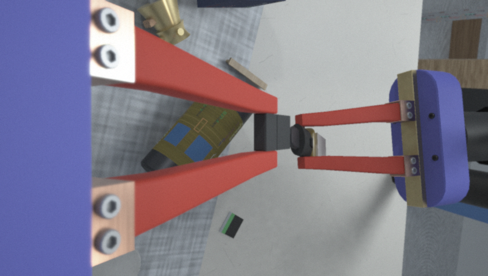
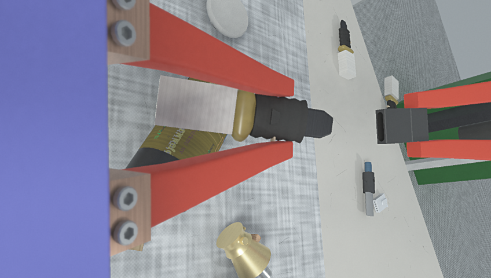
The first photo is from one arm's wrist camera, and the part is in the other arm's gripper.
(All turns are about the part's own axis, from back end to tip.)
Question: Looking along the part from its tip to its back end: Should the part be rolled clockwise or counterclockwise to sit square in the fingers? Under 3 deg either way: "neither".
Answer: neither
